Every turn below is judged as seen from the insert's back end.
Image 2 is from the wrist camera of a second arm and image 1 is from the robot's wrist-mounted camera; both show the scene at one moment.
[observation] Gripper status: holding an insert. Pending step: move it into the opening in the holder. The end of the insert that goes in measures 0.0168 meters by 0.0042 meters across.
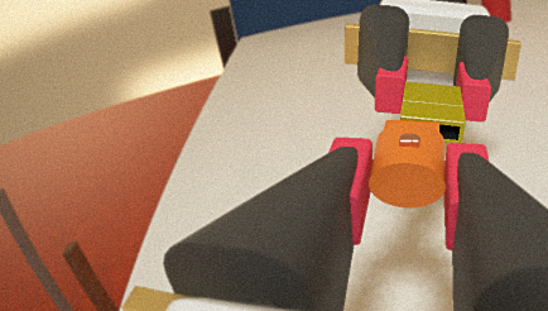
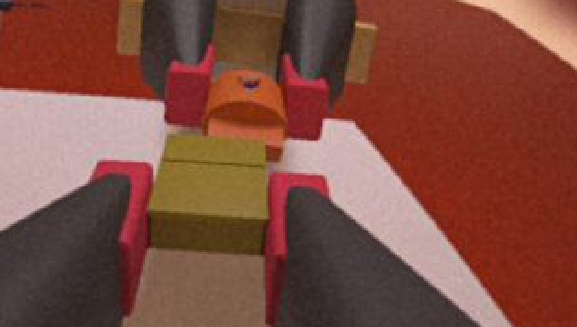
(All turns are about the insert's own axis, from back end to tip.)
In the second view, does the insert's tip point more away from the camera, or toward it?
Toward
